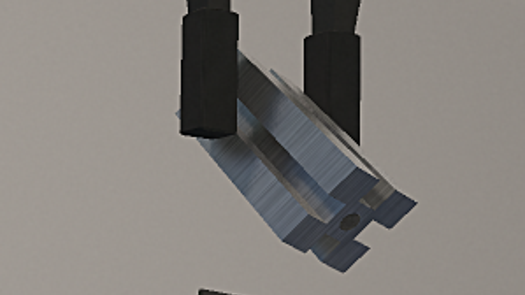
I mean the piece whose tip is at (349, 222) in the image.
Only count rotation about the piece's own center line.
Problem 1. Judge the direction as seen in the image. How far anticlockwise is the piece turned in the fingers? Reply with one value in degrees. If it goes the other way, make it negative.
-18
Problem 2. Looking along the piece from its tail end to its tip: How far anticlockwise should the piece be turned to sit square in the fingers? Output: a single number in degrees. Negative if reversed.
-18
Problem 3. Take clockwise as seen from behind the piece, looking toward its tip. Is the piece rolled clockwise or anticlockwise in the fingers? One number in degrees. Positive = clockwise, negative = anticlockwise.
-18
